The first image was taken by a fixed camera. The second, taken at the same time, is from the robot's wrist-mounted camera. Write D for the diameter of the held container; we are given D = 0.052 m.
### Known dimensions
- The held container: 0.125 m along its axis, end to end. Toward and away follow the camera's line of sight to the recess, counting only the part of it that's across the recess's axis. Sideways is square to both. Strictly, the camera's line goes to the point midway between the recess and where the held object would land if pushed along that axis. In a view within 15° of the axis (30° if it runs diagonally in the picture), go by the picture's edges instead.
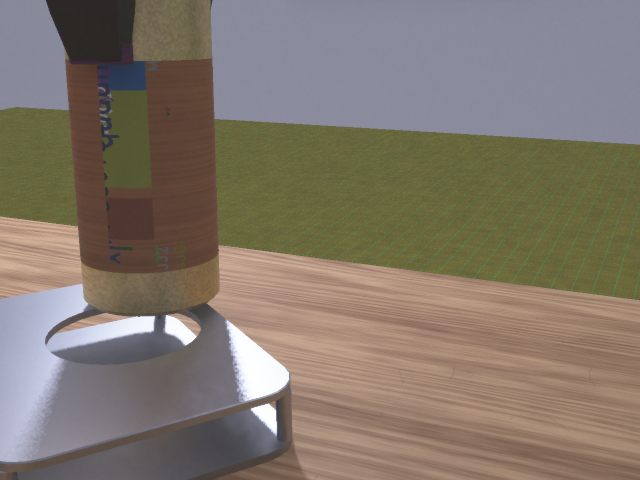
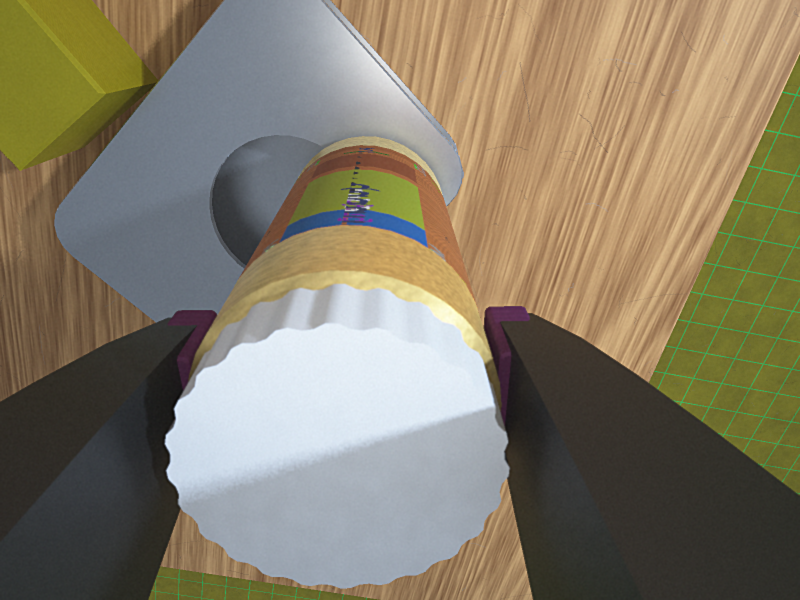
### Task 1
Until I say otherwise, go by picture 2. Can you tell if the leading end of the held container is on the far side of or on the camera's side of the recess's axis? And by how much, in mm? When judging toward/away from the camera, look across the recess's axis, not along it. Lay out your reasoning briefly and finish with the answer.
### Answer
Picture 2: leading end at (368, 212), recess at (287, 214)
Picture 1: leading end at (153, 295), recess at (124, 331)
Let g be the gap along the axis, d the offset away from picture 2's camera, and s the offset to the right in picture 2
s ≈ 24.5 mm
In picture 2 it looks -16.6 mm out along the axis: 0.37 g + 0.92 d - 0.15 s = -16.6
In picture 1 it looks 12.5 mm out along the axis: 0.92 g - 0.32 d + 0.22 s = 12.5
Solving: g = 2.5 mm, d = -15.1 mm
=> 15.1 mm to the camera's side

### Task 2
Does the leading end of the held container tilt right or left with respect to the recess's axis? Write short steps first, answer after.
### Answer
Leading end at (368, 212)
50 mm back along its center line: (362, 269)
If it were straight, that would be at (352, 269)
The difference has a component of 8.4 px right
At about 3.79 px/mm, that's 8.4 / 3.79 = 2.2 mm
Its back end leans asin(2.2 / 50) = 3° that way, so its leading end points left
=> Left

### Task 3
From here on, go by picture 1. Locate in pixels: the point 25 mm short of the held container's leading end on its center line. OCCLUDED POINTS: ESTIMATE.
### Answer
(149, 233)

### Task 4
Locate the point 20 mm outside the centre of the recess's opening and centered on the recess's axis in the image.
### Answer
(119, 278)

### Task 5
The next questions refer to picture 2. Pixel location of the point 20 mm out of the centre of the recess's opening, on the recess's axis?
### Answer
(274, 234)

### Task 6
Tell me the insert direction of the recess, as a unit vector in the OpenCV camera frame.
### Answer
[0.03, -0.44, 0.90]

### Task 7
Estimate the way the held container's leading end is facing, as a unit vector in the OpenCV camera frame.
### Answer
[-0.02, -0.44, 0.90]

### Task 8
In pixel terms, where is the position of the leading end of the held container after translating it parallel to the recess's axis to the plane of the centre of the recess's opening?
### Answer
(369, 210)

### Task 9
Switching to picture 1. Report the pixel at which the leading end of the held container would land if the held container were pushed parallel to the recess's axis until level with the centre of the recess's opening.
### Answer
(153, 301)
